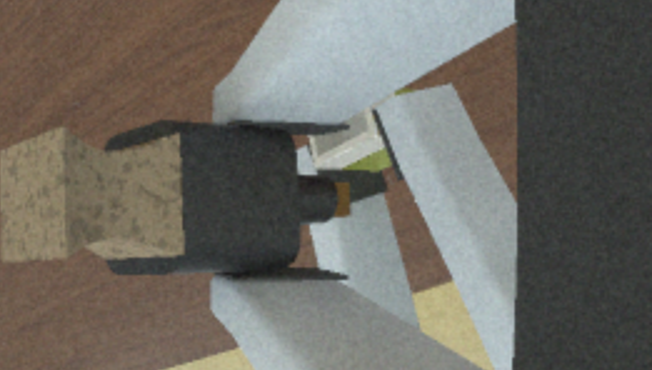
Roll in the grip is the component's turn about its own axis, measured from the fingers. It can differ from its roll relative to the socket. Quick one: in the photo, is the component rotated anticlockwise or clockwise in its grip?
It's rotated anticlockwise in its grip.
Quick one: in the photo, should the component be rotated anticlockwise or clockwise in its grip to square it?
It should be rotated clockwise in its grip.
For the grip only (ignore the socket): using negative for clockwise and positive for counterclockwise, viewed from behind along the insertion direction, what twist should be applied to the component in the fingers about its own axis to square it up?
-5°
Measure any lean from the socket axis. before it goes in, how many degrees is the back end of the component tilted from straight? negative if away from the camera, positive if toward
+3°
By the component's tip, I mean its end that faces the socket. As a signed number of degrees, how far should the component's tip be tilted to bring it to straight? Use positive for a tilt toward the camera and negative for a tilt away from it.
+3°
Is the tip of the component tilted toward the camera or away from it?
away
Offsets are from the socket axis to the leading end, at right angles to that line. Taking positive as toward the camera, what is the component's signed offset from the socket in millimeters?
+23.5 mm
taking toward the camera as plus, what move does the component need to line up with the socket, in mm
-23.5 mm
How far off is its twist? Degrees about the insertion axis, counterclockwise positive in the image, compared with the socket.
-11
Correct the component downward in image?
No
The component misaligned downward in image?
Yes
